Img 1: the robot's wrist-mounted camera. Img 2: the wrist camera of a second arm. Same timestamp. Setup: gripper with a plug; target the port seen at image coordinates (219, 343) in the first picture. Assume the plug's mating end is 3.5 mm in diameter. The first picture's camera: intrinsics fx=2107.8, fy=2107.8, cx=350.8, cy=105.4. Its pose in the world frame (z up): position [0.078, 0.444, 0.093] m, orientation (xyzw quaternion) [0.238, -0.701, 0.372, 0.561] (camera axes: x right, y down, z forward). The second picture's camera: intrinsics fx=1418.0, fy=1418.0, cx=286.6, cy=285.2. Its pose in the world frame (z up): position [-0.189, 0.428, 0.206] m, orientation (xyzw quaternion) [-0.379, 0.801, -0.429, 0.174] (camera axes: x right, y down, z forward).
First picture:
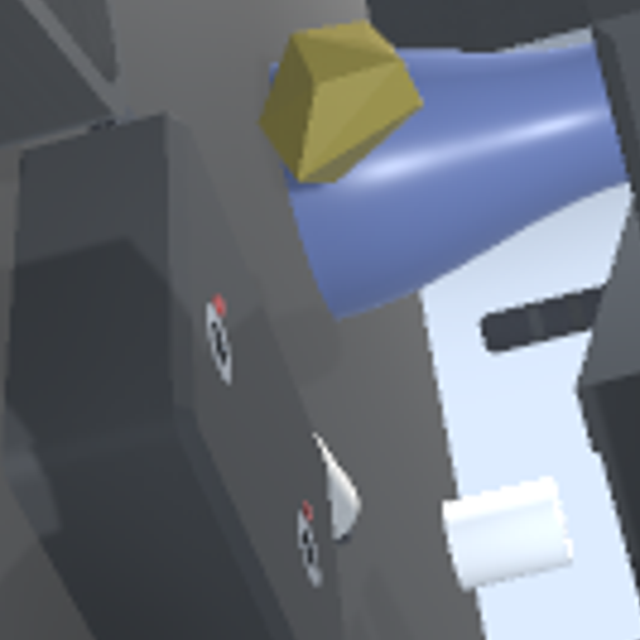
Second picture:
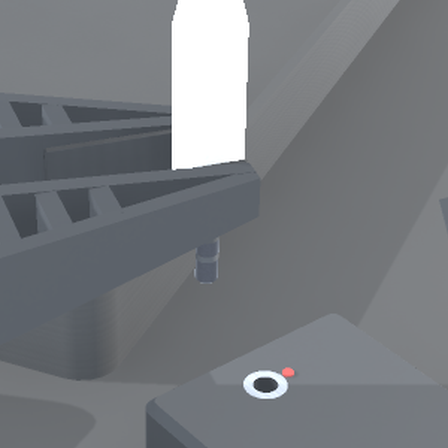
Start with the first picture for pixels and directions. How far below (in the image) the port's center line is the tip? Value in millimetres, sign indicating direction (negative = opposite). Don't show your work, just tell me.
5.0
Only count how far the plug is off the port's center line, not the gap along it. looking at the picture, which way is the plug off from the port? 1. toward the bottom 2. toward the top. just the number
1
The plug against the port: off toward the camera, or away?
toward the camera
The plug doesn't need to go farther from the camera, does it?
Yes, it does.
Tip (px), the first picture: [482, 336]
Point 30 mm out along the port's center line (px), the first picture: [539, 262]
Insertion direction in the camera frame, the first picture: [-0.96, 0.25, 0.10]
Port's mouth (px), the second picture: [265, 384]
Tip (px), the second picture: [206, 279]
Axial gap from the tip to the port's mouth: 24.0 mm
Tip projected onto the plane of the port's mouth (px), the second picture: [204, 400]
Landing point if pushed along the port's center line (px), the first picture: [212, 403]
